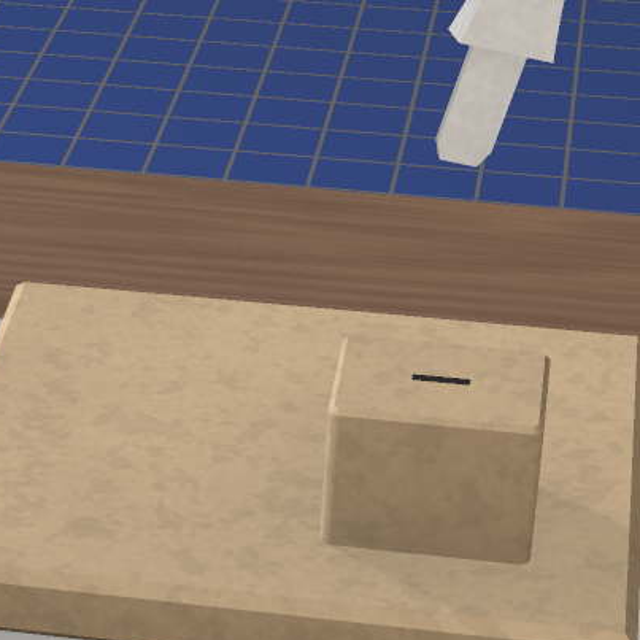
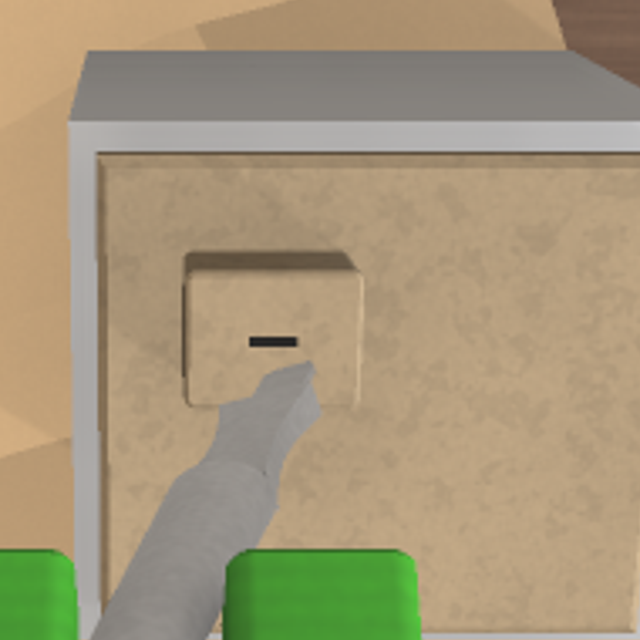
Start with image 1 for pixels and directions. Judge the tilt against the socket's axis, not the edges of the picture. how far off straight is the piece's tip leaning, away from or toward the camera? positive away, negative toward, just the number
-7.0°
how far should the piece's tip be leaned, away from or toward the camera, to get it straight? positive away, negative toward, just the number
+7.0°
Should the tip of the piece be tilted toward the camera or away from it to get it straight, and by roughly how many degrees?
Away from the camera, 7.0°
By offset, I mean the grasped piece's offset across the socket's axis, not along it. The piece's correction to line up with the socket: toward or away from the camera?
Away
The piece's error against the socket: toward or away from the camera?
Toward
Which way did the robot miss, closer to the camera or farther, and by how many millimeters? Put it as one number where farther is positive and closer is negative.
-2 mm
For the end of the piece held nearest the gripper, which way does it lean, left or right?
right
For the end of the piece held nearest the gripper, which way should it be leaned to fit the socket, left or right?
left
